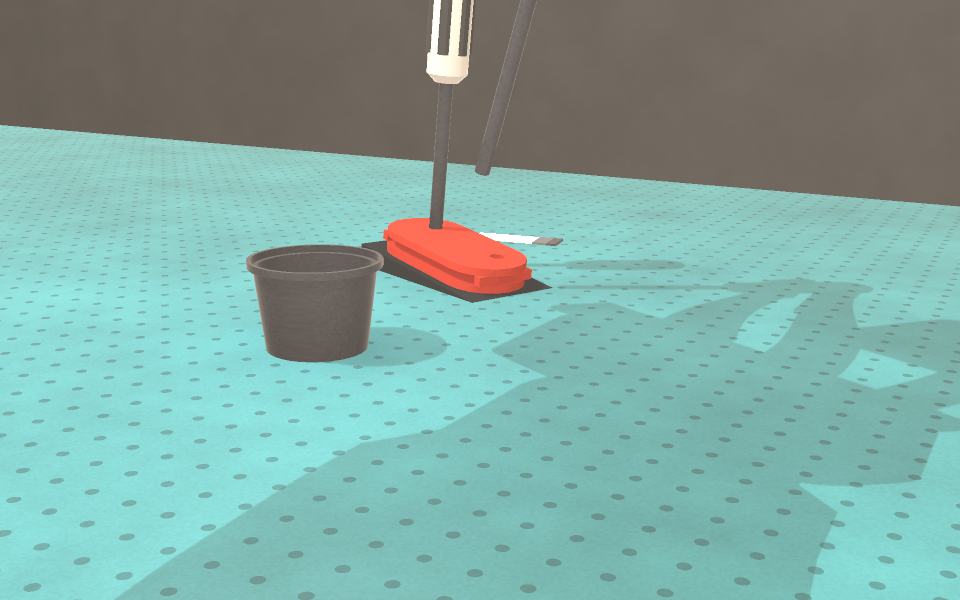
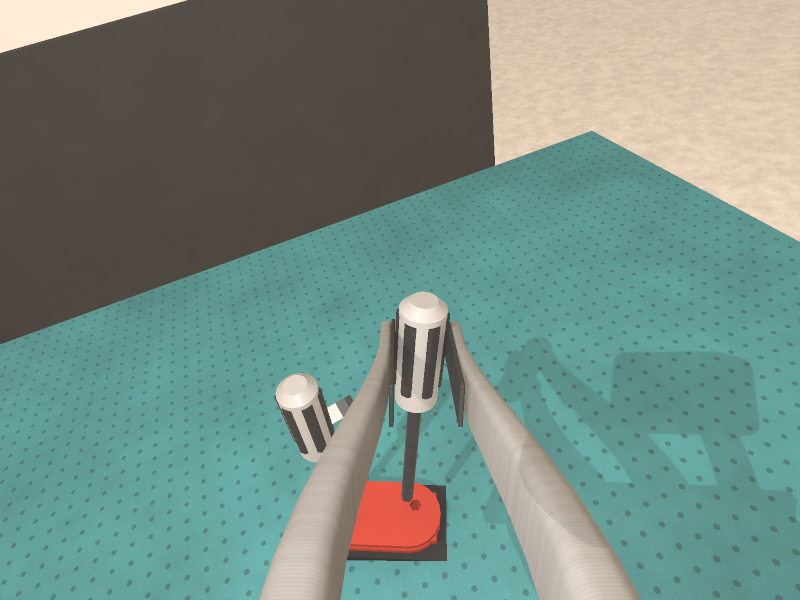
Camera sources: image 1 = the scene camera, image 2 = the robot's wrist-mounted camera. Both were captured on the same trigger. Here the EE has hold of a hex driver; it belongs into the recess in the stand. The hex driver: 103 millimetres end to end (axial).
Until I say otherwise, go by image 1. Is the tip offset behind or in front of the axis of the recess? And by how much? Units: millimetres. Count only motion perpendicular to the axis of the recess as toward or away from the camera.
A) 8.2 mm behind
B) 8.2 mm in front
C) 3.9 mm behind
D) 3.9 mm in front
D
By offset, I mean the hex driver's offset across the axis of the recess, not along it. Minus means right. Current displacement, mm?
7.7 mm
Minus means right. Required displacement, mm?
-7.7 mm
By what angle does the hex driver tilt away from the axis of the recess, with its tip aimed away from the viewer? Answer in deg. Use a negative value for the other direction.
-1
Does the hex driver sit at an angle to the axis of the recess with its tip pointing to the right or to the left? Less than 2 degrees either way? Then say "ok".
Left
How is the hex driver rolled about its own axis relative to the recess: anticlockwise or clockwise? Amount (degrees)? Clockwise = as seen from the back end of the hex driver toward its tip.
Clockwise, 7 degrees
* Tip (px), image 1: x=481, y=173
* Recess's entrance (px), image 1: x=497, y=256
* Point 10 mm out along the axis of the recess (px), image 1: x=499, y=228
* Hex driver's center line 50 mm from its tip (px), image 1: x=522, y=22
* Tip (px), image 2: x=406, y=497
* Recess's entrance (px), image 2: x=415, y=505
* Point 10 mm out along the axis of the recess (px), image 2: x=414, y=496
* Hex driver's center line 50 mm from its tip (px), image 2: x=413, y=419
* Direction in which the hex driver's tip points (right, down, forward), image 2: [-0.04, 0.81, 0.59]
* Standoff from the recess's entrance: 29.0 mm
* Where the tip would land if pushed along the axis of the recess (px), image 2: x=410, y=523
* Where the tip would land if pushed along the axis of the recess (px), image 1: x=474, y=257
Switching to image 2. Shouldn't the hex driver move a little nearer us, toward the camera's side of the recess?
No
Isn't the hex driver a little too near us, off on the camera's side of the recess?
Yes
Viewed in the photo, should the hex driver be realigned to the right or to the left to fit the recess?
Right
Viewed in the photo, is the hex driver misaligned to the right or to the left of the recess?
Left
